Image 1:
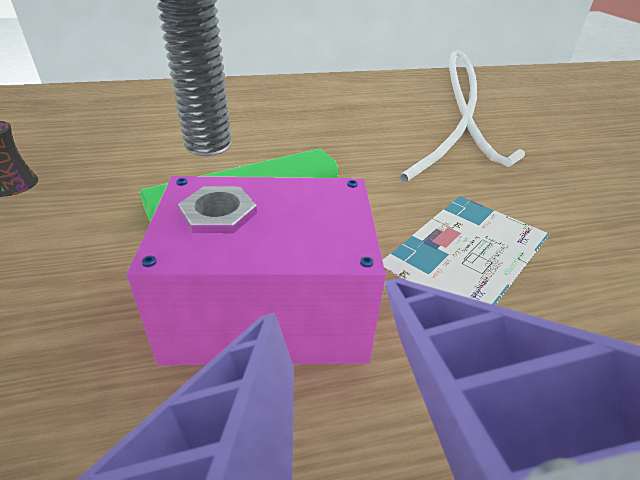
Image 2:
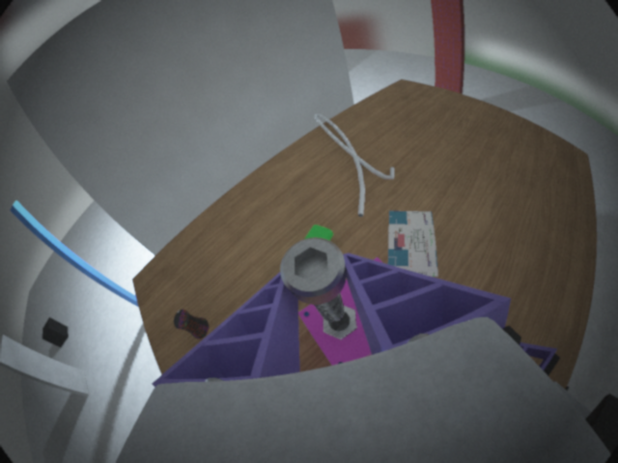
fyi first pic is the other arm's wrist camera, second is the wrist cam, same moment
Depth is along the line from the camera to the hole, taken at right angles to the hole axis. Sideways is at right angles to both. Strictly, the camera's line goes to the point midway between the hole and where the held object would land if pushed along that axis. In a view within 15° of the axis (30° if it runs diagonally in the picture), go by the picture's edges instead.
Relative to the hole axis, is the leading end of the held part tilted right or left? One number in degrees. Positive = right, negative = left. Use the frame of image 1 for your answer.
1

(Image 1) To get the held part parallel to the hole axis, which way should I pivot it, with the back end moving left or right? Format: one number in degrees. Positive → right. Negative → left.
1

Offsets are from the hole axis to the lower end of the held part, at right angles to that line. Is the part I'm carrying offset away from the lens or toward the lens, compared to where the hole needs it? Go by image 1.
It's offset away from the lens.

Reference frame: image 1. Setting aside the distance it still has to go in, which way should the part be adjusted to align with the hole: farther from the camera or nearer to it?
Nearer

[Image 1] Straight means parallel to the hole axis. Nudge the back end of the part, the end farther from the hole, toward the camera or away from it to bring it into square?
Away from it

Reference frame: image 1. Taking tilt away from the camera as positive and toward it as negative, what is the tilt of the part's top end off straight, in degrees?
-4°
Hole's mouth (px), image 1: x=217, y=203
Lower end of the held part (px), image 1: x=208, y=144
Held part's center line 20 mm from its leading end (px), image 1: x=199, y=86
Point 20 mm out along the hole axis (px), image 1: x=210, y=154
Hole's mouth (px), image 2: x=339, y=320
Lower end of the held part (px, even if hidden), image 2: x=332, y=310
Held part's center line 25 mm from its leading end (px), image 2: x=328, y=300
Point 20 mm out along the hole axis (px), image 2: x=335, y=313
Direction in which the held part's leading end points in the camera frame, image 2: [0.20, 0.54, 0.82]
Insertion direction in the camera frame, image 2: [0.24, 0.58, 0.77]
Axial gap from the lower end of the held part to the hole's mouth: 23 mm
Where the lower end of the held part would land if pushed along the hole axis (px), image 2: x=337, y=319
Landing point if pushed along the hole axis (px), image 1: x=216, y=201
